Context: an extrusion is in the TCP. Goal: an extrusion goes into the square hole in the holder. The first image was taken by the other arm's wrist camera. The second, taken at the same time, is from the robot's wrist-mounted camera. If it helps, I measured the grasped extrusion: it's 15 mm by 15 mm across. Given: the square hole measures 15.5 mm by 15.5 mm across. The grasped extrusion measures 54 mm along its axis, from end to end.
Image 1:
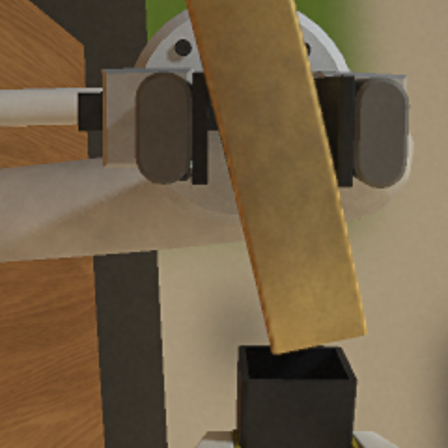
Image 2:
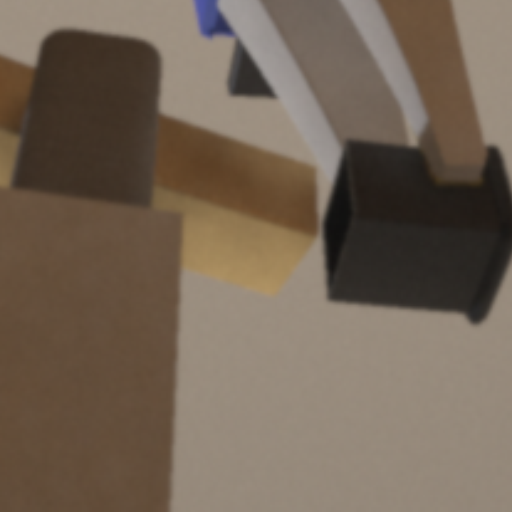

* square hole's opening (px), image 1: (294, 362)
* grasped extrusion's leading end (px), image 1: (317, 329)
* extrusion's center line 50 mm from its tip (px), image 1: (244, 17)
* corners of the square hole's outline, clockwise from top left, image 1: (245, 347), (335, 348), (349, 379), (249, 379)
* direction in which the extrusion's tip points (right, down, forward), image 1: [0.24, 0.93, 0.29]
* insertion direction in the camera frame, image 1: [0.00, 0.95, 0.30]
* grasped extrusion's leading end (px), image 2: (294, 231)
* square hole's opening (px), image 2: (337, 219)
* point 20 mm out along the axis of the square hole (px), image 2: (201, 203)
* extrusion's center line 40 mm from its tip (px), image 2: (36, 143)
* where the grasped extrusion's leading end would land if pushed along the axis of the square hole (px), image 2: (332, 235)
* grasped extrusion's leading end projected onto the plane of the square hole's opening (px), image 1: (315, 363)
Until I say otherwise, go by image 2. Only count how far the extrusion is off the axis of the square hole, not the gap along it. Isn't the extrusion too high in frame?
No
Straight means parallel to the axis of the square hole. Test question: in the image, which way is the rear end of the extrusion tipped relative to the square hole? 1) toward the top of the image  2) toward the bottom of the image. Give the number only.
1
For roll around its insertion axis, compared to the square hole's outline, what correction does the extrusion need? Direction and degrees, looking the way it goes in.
Counterclockwise 4°
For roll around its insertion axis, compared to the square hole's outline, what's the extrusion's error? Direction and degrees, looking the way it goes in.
Clockwise 4°
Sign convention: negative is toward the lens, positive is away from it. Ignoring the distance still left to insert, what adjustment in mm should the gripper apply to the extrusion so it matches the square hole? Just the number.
-2
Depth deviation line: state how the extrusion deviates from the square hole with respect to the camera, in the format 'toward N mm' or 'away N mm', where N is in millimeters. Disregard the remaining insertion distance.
away 2 mm
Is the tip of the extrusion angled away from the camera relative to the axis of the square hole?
yes
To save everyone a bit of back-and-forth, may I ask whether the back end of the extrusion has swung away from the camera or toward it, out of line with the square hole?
Toward
